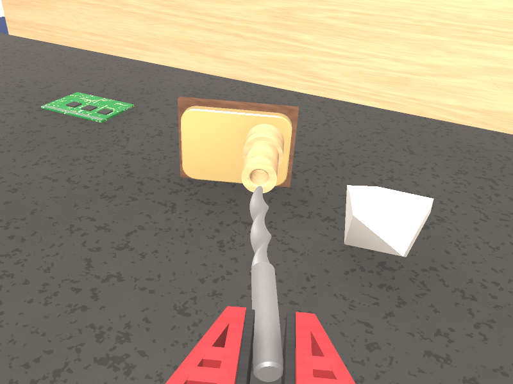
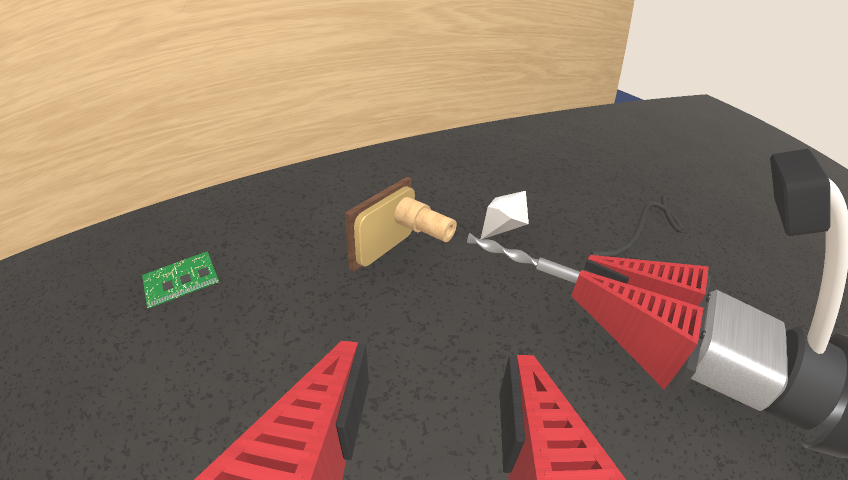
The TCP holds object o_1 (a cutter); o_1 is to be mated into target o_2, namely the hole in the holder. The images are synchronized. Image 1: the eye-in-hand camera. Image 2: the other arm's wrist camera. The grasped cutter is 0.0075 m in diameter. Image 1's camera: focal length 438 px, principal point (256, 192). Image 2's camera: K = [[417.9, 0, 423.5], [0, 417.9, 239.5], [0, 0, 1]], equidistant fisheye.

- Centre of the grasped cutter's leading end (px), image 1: (258, 193)
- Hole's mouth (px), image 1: (259, 178)
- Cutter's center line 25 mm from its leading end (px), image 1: (260, 228)
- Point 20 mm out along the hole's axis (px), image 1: (255, 202)
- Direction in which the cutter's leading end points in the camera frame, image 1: [-0.03, -0.51, 0.86]
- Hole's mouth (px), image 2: (450, 231)
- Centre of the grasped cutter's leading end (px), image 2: (468, 237)
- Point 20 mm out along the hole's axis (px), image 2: (476, 242)
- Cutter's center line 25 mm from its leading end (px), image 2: (504, 250)
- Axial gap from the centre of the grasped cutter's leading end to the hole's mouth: 13.7 mm
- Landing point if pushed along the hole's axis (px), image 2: (450, 229)
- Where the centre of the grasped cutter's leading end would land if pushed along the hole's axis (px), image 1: (260, 177)

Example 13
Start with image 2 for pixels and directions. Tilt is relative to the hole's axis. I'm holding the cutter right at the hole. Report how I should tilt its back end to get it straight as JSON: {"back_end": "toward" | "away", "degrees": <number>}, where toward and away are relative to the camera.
{"back_end": "toward", "degrees": 5}

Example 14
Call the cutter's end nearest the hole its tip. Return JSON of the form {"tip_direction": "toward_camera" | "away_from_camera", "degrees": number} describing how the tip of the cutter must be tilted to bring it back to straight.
{"tip_direction": "away_from_camera", "degrees": 5}

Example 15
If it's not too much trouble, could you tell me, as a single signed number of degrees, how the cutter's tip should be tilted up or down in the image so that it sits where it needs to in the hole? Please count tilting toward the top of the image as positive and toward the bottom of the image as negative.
+4°

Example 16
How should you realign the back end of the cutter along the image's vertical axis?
Tilt it down

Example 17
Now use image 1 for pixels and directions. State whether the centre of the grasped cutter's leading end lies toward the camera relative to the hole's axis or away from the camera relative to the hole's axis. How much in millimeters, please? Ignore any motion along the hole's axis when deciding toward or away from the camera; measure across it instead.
Toward, 0.6 mm

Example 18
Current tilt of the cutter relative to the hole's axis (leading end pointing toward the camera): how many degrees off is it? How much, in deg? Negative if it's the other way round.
-1

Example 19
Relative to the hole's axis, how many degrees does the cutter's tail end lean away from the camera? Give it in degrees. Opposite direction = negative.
-1
